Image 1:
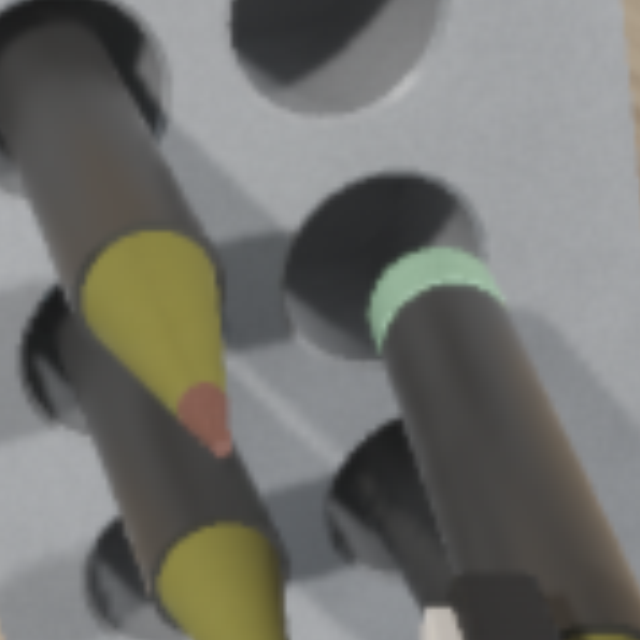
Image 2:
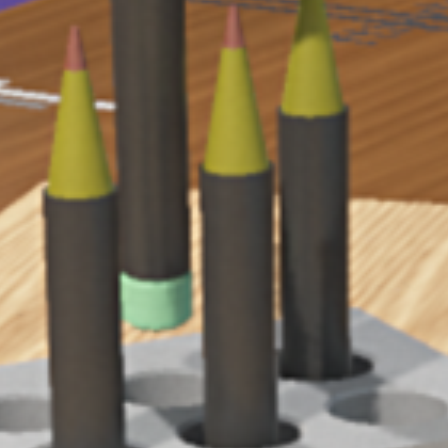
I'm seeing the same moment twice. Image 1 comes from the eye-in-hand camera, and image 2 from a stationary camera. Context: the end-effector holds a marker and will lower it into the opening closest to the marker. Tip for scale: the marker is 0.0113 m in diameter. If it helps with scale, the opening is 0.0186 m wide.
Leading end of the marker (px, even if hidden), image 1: (431, 304)
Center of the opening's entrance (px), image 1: (383, 273)
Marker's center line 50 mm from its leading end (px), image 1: (545, 584)
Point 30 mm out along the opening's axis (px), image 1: (485, 420)
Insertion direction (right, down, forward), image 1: [-0.13, -0.57, 0.81]
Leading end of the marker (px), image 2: (158, 319)
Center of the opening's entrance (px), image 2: (171, 387)
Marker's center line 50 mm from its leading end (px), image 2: (147, 11)
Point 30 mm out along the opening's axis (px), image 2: (166, 199)
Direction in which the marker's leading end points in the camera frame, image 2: [0.06, 0.84, 0.54]
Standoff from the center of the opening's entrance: 10.8 mm
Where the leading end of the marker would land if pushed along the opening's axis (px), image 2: (159, 386)
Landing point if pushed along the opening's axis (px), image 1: (396, 256)
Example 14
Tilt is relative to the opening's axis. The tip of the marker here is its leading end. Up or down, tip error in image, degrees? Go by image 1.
Down 2°
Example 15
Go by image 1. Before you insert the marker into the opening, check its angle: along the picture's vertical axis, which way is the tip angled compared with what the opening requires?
Down
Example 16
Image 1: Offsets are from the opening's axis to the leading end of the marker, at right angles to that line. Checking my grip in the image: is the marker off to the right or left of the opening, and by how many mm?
Right, 1.1 mm
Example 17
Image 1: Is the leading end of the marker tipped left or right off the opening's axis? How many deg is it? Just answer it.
Right, 8°
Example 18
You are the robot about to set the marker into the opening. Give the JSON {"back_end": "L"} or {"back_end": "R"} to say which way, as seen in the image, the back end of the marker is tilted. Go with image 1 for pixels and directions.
{"back_end": "L"}
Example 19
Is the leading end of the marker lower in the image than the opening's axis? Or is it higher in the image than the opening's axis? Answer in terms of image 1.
Higher
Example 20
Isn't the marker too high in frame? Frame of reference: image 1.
Yes
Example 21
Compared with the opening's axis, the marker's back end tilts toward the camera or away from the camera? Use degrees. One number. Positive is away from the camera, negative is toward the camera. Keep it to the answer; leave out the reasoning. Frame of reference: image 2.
-9
